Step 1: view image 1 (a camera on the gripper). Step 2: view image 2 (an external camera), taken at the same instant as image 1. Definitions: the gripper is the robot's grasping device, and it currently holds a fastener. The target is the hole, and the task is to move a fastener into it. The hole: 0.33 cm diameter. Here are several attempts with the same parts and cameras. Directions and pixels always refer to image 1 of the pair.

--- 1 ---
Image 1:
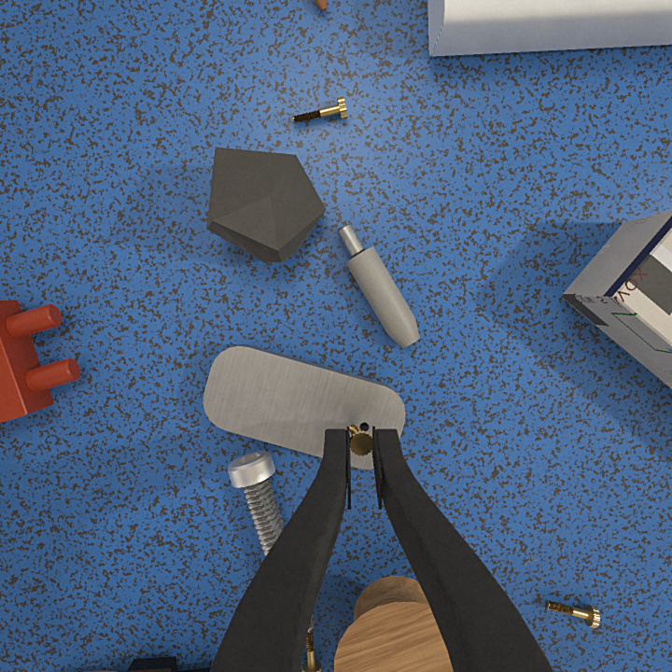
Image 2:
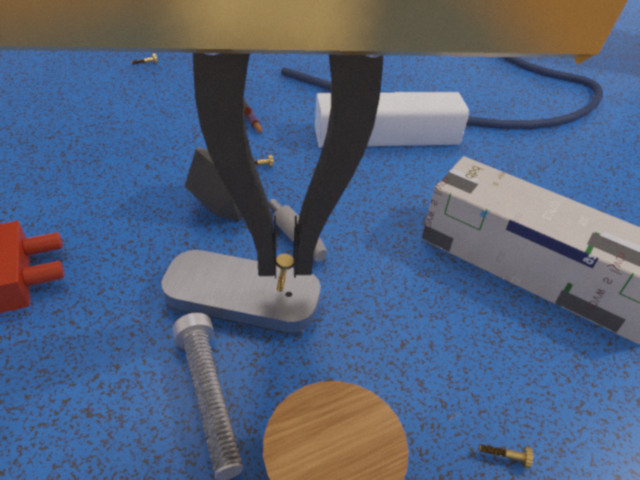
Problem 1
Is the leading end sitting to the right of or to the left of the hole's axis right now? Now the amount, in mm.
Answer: left, 4 mm

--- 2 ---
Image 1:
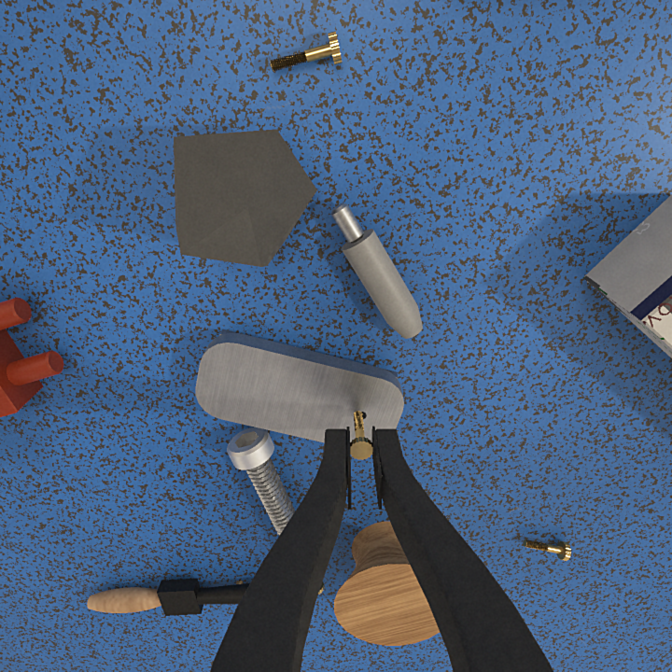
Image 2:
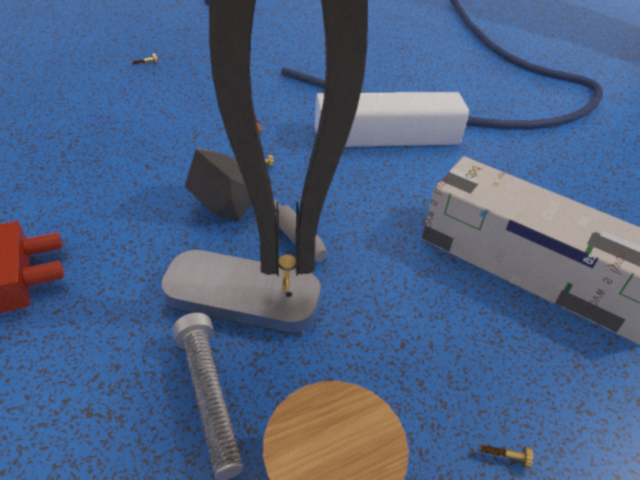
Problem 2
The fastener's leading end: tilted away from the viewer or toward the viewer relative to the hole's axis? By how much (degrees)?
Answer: toward, 2°
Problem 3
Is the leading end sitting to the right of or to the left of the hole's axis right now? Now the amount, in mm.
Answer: left, 1 mm

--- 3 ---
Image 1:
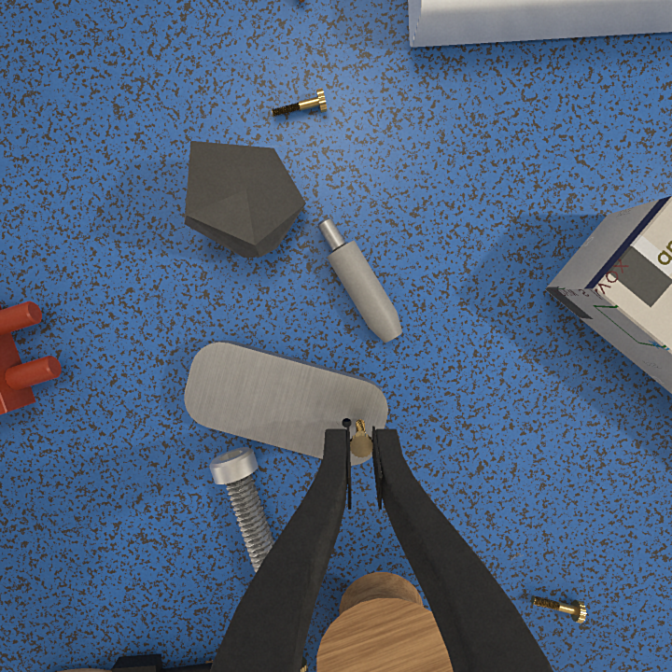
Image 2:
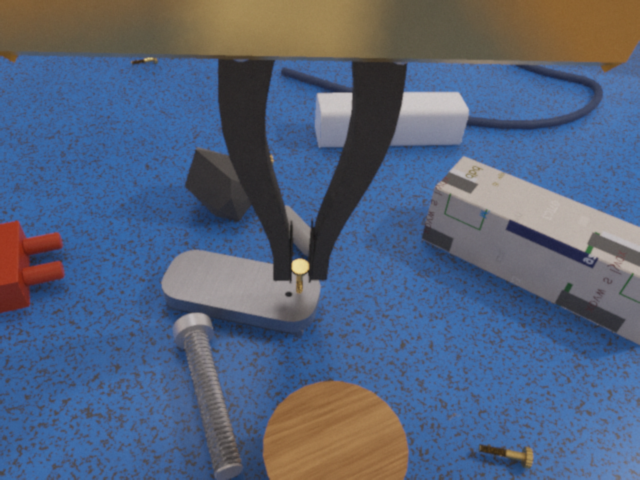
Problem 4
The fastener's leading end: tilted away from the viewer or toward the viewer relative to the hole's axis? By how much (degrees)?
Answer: toward, 7°
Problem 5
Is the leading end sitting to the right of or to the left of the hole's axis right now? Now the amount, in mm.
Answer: right, 4 mm

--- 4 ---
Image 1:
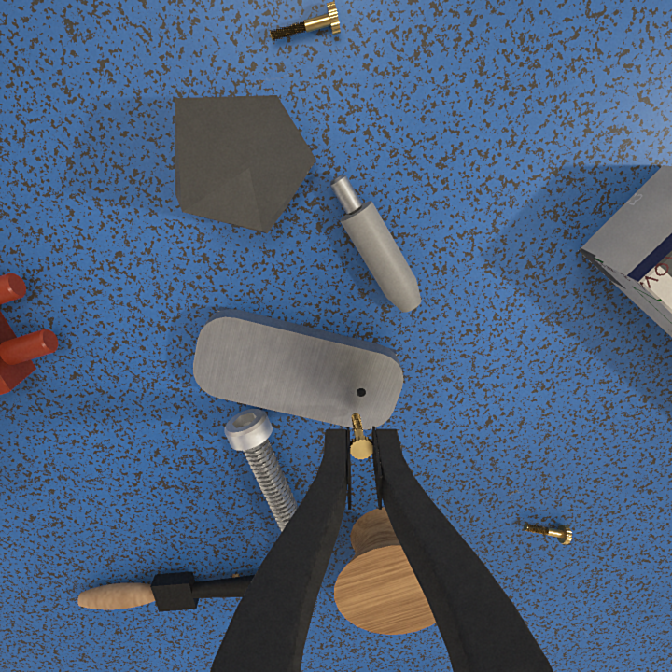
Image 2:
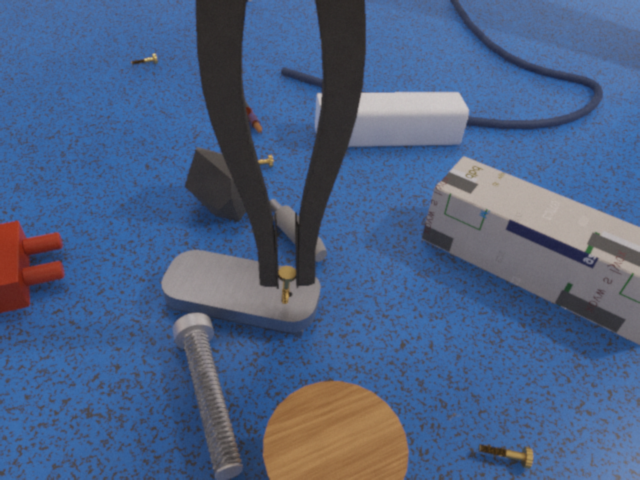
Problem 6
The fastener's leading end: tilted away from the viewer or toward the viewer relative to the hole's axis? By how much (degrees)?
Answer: 0°
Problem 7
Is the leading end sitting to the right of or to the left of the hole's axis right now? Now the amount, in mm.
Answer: left, 3 mm

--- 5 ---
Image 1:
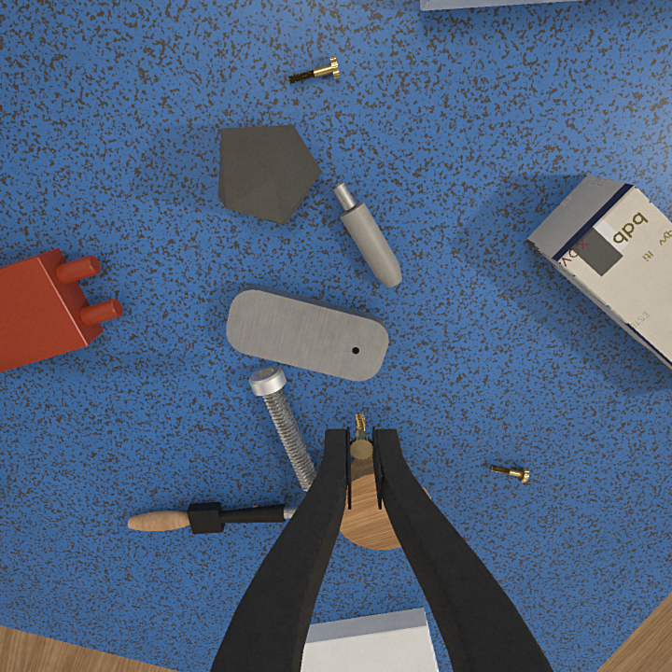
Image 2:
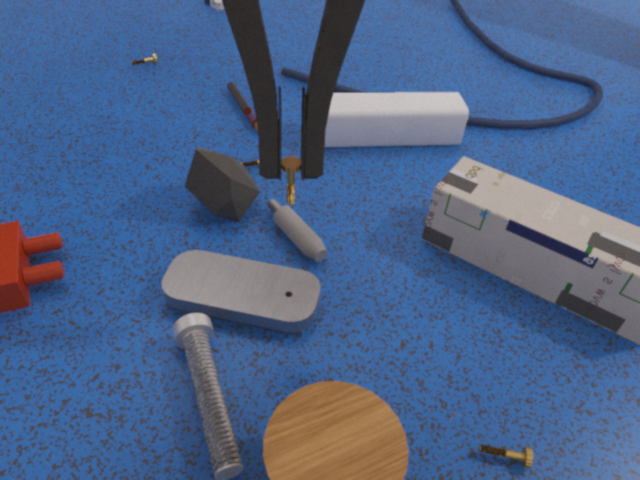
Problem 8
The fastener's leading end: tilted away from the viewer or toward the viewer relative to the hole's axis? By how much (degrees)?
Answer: 0°
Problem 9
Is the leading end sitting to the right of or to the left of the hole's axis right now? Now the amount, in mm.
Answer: 0 mm

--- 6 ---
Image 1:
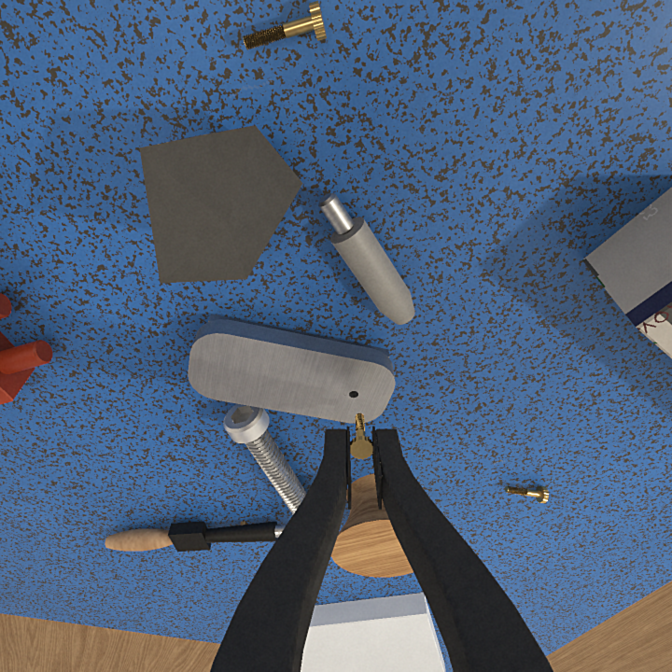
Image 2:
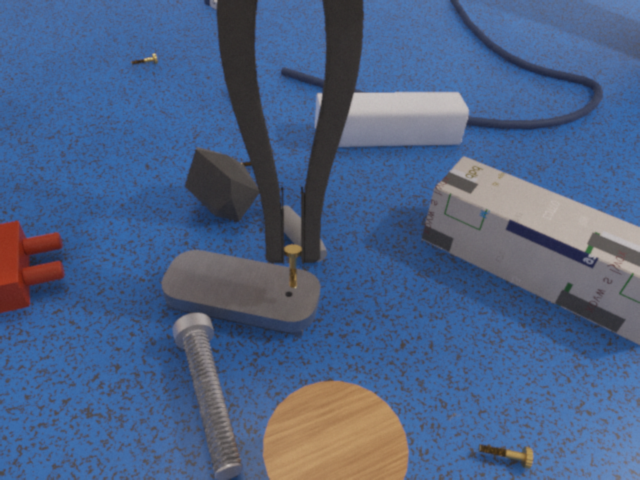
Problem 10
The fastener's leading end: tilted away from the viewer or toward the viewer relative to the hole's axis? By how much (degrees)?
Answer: away, 15°
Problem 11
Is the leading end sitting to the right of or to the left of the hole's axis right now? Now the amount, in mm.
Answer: right, 2 mm
